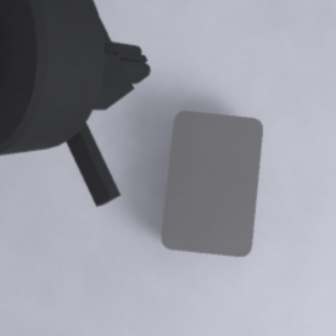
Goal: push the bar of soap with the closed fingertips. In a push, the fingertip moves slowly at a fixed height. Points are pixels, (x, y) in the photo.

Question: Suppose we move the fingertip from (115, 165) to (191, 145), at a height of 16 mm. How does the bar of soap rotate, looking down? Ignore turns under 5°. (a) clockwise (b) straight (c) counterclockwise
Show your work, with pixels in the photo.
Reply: In the photo, it goes mostly right.
The center of mass is at (211, 184).
The push's line passes above the center of mass.
Pushing right, above the center of mass, turns it clockwise.
Answer: a
